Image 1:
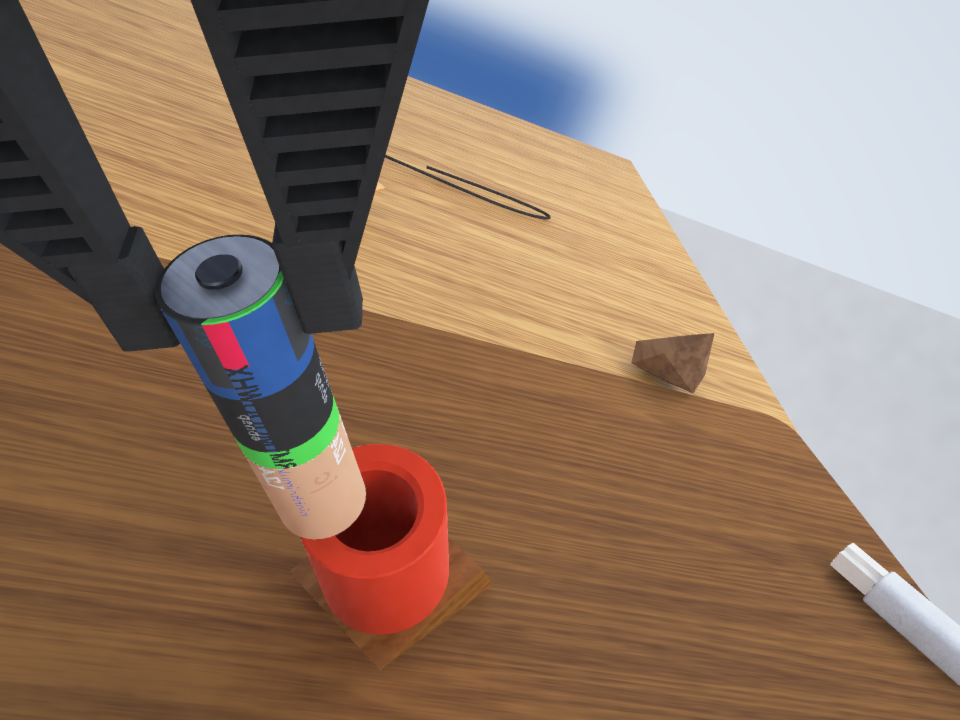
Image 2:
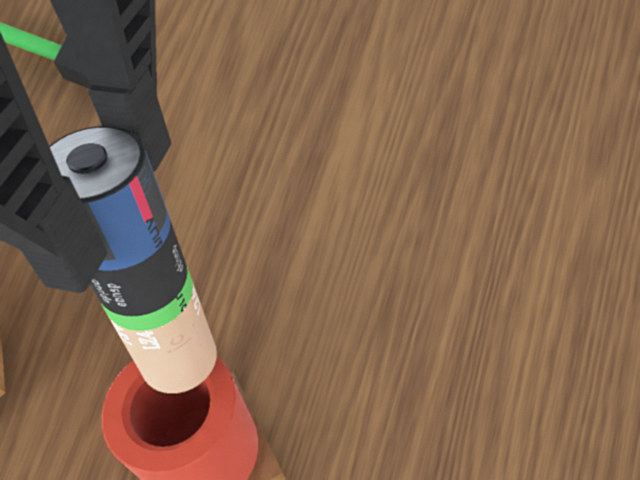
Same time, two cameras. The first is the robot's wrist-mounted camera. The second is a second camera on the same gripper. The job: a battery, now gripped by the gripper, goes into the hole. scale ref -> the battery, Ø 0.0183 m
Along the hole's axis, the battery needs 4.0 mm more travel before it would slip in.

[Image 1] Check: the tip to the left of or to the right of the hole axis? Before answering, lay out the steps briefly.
Tip at (322, 499), hole at (372, 505)
Gap along the axis ≈ 4.0 mm
Pushed straight in, it lands at (325, 508)
Its miss has a component of 45.6 px left
Scale that way ≈ 4.76 px/mm
Offset = 45.6 / 4.76 = 9.6 mm
Answer: Left
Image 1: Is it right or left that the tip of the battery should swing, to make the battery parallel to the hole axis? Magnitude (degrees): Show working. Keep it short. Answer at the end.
Tip at (322, 499)
50 mm back along its center line: (252, 344)
If it were straight, that would be at (274, 345)
The difference has a component of 21.2 px left
At about 6.63 px/mm, that's 21.2 / 6.63 = 3.2 mm
Its rear end leans asin(3.2 / 50) = 4° that way, so its tip points right
Answer: 4 degrees left
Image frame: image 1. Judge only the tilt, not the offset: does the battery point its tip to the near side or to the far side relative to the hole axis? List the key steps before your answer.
Tip at (322, 499)
50 mm back along its center line: (252, 344)
If it were straight, that would be at (274, 345)
The difference has a component of 6.7 px to the far side
At about 4.7 px/mm, that's 6.7 / 4.7 = 1.4 mm
Its rear end leans asin(1.4 / 50) = 2° that way, so its tip points to the near side
Answer: Near side
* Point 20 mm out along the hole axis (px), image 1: (361, 457)
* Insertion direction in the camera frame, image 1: [-0.02, 0.63, 0.77]
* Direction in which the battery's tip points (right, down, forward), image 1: [0.05, 0.64, 0.77]
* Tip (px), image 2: (179, 358)
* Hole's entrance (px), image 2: (168, 403)
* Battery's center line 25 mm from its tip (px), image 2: (152, 300)
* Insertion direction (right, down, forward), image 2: [0.08, 0.59, 0.81]
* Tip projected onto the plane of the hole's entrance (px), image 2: (183, 365)
